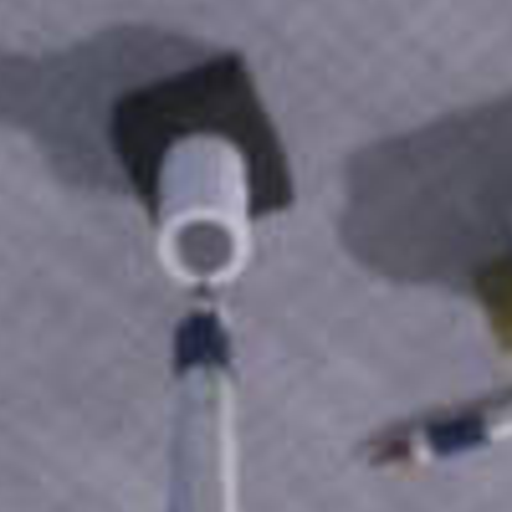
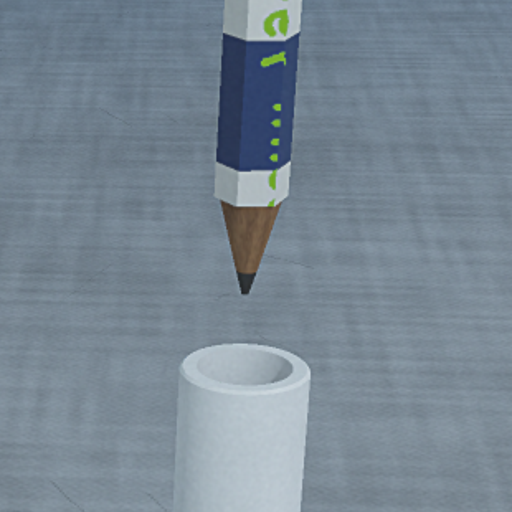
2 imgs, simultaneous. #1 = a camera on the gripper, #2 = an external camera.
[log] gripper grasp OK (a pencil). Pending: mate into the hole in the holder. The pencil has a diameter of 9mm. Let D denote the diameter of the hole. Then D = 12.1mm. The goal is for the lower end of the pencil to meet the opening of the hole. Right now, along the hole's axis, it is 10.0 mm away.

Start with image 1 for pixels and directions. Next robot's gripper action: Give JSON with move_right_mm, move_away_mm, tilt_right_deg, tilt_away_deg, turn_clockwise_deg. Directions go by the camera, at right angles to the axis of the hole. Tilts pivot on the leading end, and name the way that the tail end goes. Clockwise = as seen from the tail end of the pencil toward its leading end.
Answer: {"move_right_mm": 0.0, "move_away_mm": -0.7, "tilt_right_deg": 0, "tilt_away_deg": 0, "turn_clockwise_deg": 0}
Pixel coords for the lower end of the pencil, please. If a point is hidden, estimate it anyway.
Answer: (202, 279)
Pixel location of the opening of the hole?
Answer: (202, 248)
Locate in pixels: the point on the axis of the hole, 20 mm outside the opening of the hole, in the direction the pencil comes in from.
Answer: (202, 306)
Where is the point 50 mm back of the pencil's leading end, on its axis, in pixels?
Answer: (203, 459)
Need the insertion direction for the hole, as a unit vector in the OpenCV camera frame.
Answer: [0.00, -0.69, 0.72]
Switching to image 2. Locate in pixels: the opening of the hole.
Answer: (244, 366)
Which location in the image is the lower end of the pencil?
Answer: (245, 293)
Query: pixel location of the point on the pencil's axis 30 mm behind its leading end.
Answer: (260, 52)
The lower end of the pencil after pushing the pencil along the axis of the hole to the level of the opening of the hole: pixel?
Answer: (240, 368)
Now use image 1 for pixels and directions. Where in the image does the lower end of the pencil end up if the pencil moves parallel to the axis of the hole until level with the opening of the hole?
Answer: (202, 251)
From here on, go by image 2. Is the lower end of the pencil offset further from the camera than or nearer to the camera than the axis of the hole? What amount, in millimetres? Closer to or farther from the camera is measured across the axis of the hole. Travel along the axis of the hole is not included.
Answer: Nearer, 0.5 mm
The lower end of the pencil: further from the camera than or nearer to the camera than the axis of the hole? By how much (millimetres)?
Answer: Nearer, 0.5 mm
